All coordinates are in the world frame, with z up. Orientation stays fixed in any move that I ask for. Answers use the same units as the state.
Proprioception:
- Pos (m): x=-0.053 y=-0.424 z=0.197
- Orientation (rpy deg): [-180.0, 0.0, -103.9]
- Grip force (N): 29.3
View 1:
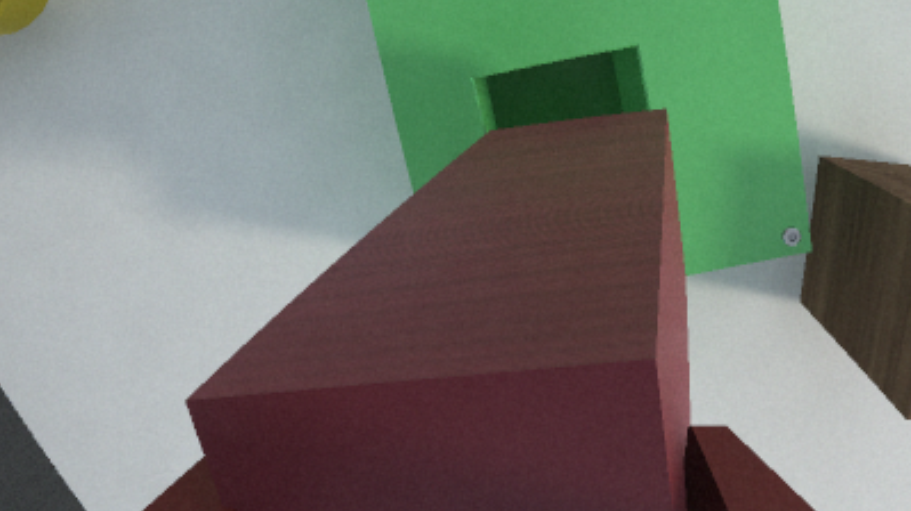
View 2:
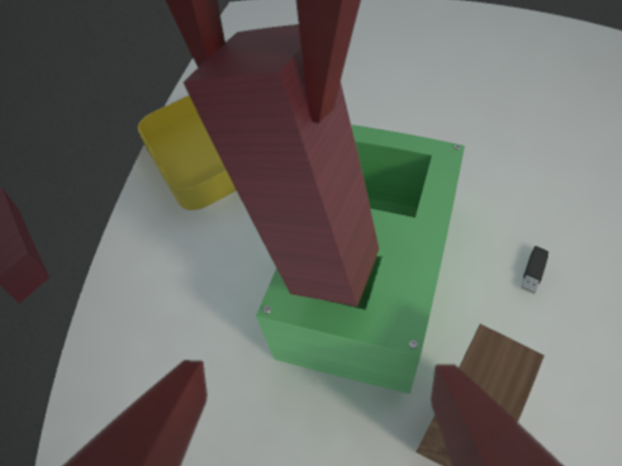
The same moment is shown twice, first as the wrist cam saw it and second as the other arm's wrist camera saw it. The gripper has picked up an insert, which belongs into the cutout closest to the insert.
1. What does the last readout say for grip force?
29.3 N

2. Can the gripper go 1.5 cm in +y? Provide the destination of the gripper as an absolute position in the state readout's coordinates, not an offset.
x=-0.053 y=-0.409 z=0.197
